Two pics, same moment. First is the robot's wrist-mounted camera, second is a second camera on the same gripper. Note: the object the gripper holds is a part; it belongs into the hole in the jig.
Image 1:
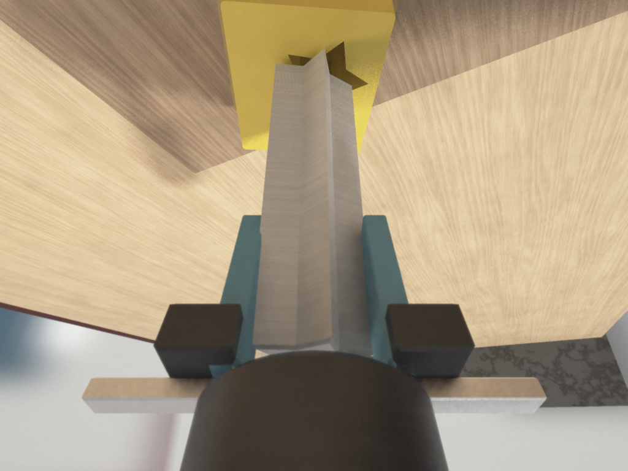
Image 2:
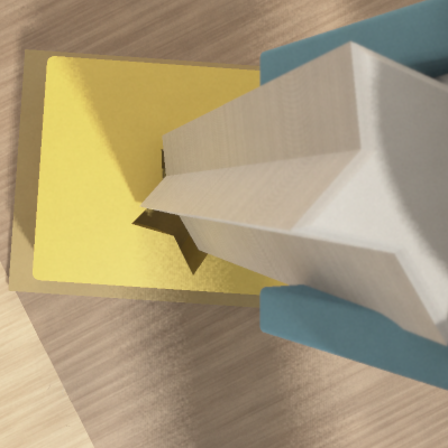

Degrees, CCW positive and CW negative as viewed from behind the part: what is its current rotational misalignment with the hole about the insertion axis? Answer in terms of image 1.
4°
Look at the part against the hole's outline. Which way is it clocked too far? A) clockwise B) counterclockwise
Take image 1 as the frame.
B
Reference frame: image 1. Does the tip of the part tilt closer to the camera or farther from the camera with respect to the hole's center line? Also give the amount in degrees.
2 degrees farther
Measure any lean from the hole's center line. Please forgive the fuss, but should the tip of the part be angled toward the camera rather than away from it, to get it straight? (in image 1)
Yes
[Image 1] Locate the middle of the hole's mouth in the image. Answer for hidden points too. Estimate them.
(324, 81)
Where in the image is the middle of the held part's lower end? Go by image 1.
(310, 84)
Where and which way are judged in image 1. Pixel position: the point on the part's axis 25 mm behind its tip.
(310, 115)
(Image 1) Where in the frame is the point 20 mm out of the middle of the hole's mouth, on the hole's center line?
(324, 106)
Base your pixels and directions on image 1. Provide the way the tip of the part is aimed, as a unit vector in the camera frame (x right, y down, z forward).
[0.00, -0.86, 0.52]
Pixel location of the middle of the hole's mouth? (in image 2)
(197, 207)
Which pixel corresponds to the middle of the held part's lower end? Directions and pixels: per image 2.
(198, 186)
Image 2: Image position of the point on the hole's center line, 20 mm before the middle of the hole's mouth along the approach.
(209, 208)
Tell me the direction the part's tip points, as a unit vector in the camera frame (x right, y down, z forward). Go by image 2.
[-0.05, 0.00, 1.00]
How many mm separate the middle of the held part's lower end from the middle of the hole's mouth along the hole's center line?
2 mm
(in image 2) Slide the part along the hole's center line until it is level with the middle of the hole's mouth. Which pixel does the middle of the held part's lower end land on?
(197, 186)
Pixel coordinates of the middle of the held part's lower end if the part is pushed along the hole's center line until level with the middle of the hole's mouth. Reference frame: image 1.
(310, 81)
